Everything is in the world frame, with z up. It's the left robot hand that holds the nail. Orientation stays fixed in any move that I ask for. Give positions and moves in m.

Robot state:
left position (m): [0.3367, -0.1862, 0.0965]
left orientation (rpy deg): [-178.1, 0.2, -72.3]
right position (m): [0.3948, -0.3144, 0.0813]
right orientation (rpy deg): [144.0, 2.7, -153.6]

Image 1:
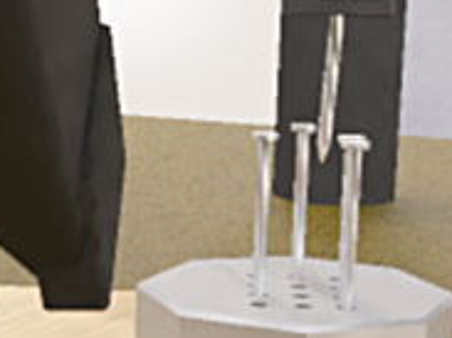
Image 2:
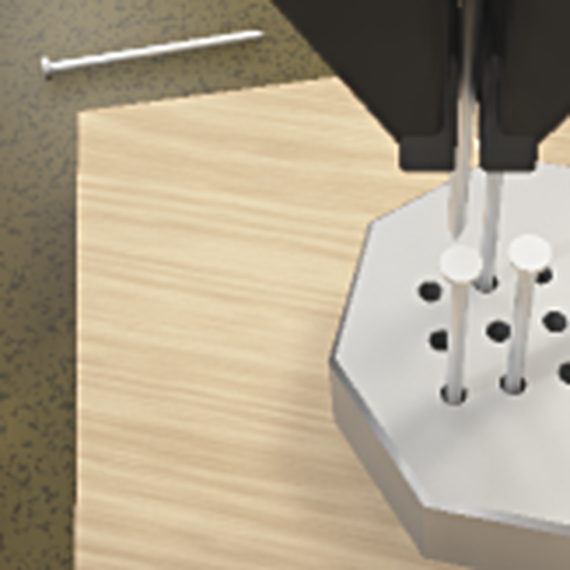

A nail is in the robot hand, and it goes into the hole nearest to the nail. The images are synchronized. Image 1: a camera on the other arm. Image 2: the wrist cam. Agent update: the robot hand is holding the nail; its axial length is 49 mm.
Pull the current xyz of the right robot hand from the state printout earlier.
[0.3948, -0.3144, 0.0813]

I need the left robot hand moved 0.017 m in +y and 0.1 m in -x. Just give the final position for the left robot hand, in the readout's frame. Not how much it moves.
[0.2367, -0.1692, 0.0965]
